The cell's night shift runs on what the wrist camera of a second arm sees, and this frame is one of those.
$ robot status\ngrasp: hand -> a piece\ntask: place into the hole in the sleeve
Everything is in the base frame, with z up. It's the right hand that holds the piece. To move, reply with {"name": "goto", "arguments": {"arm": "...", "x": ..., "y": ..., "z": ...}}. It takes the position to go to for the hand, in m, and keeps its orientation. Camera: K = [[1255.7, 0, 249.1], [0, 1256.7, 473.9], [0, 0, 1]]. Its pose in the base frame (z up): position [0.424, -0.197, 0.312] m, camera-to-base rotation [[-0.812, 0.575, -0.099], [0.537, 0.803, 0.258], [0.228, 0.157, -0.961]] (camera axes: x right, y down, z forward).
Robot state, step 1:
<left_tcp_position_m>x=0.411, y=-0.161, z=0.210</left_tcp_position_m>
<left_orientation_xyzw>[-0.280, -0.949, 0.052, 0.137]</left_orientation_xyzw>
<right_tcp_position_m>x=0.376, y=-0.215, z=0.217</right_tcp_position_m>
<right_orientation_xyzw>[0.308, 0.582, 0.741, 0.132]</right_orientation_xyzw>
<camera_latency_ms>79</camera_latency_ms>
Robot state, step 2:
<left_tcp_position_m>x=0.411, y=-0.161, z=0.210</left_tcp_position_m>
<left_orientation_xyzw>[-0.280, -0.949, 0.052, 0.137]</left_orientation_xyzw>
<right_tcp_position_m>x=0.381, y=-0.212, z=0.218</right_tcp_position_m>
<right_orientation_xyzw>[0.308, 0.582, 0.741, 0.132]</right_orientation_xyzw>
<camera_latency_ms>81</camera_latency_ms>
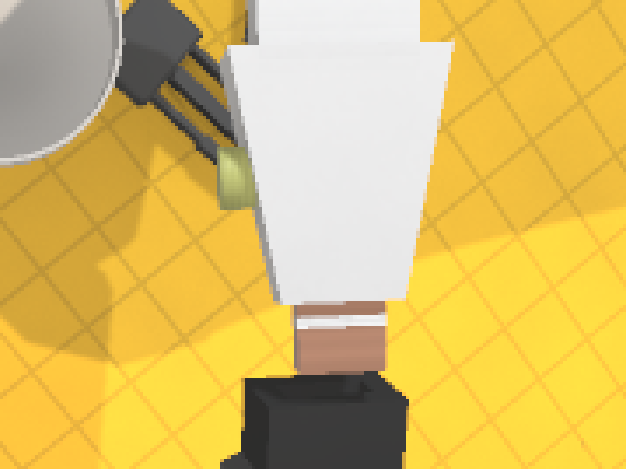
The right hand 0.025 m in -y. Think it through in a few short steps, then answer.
Now at x=0.381, y=-0.212, z=0.218
Move by x=0.000, y=-0.025, z=0.000
x: 0.381 + 0.000 = 0.381
y: -0.212 - 0.025 = -0.237
z: 0.218 + 0.000 = 0.218
So: {"name": "goto", "arguments": {"arm": "right", "x": 0.381, "y": -0.237, "z": 0.218}}

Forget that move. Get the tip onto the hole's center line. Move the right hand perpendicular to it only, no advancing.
{"name": "goto", "arguments": {"arm": "right", "x": 0.381, "y": -0.213, "z": 0.215}}

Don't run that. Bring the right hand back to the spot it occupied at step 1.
{"name": "goto", "arguments": {"arm": "right", "x": 0.376, "y": -0.215, "z": 0.217}}
